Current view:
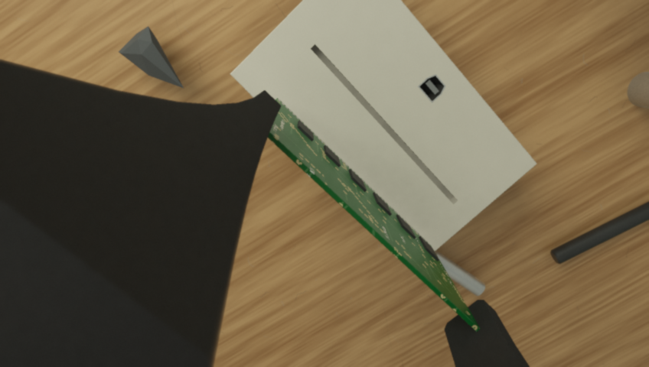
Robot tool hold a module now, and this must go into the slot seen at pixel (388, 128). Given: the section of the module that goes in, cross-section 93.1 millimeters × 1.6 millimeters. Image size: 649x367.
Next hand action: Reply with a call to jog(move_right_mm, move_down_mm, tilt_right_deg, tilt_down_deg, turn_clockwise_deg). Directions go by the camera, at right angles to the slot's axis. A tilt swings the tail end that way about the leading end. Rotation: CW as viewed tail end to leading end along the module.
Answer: jog(14.3, -18.7, 1, -1, 2)

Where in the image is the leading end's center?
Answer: x=356, y=176

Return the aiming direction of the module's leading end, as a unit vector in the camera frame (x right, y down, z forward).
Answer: [-0.04, -0.30, 0.95]

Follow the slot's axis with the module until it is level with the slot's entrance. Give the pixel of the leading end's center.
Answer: x=354, y=171

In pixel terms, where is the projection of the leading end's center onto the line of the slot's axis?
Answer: x=392, y=132
